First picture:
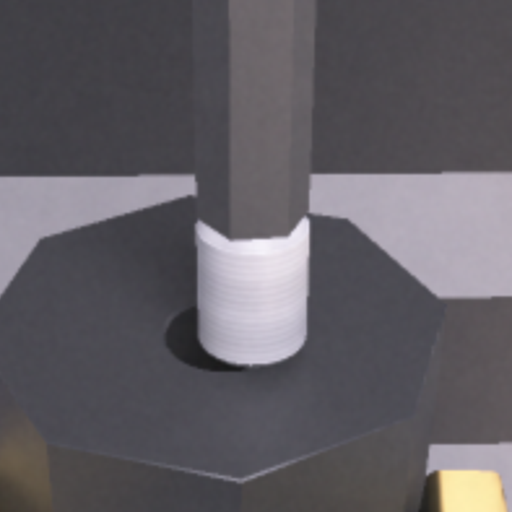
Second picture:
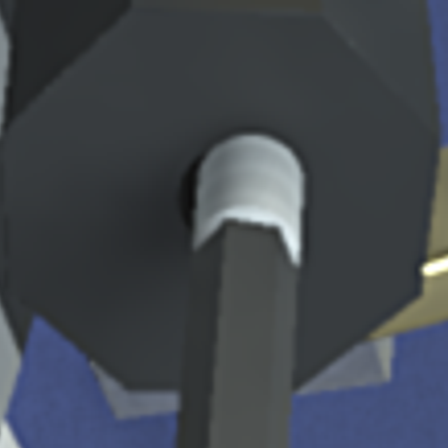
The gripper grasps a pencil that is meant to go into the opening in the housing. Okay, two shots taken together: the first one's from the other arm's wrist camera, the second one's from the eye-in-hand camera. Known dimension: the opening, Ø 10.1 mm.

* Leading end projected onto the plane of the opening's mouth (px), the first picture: (252,346)
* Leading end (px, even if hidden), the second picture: (250,175)
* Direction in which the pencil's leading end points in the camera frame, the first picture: [0.02, 0.80, 0.60]
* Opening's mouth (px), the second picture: (235,200)
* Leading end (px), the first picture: (252,343)
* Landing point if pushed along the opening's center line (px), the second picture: (250,173)
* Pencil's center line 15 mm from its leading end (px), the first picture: (253,183)
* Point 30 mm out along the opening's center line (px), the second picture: (236,415)

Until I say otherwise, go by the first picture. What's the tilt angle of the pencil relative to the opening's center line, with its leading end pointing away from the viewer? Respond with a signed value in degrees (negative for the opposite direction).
-3

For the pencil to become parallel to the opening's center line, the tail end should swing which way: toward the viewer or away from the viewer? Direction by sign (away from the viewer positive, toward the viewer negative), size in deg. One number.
-3
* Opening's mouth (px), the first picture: (225,332)

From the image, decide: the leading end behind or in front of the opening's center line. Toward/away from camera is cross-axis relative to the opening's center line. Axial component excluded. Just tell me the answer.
In front

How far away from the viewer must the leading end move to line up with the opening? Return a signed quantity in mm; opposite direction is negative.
+1.9

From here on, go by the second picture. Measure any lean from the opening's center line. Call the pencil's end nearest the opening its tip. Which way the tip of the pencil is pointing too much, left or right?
It points too much to the right.

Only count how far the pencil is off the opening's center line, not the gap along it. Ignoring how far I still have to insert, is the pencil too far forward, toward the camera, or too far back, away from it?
It's too far forward.

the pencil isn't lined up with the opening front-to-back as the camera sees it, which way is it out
forward, toward the camera
